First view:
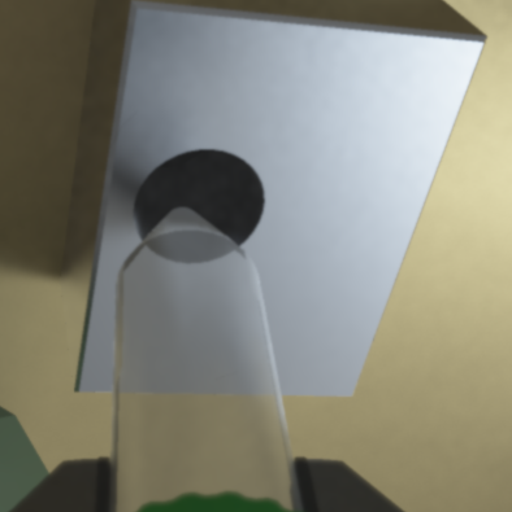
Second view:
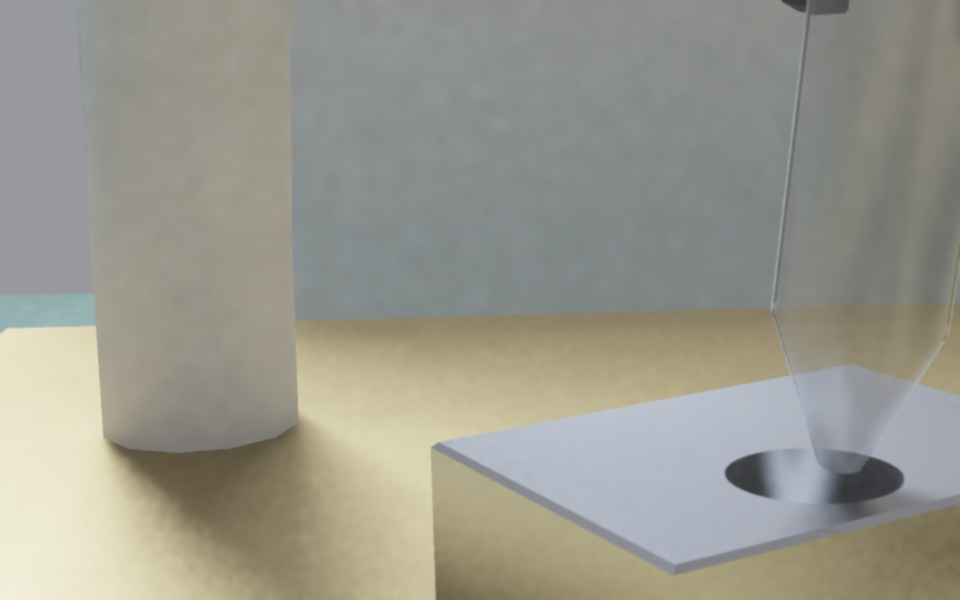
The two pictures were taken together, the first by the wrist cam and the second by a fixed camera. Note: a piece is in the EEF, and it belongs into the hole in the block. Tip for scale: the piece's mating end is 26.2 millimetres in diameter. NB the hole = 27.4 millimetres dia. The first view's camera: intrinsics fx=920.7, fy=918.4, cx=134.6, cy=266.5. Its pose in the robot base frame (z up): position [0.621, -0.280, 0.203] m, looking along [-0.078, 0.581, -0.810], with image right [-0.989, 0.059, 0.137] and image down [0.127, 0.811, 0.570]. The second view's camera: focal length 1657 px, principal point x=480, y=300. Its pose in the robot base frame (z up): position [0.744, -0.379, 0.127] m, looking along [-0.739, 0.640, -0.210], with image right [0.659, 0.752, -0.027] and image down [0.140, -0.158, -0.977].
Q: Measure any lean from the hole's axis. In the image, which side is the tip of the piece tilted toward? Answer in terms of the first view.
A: Right
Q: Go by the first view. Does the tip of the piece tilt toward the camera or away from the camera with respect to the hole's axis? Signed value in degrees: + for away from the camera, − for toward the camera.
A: 3
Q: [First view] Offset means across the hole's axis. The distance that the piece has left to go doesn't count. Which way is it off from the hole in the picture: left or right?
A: Left
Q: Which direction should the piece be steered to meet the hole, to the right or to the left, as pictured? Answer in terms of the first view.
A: It should be steered to the right.
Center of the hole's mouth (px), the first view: x=199, y=208
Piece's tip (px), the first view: x=182, y=221
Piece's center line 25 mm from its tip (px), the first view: x=187, y=294
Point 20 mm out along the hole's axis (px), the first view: x=220, y=263
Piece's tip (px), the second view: x=839, y=464
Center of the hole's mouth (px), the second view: x=813, y=474
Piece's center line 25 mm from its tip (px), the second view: x=860, y=310
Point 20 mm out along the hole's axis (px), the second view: x=815, y=349
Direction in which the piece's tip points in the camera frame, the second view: [-0.06, 0.95, 0.31]
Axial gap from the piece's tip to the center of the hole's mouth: 2 mm
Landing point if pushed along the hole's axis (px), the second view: x=839, y=478
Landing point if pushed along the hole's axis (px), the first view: x=180, y=215
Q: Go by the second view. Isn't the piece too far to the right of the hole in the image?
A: Yes
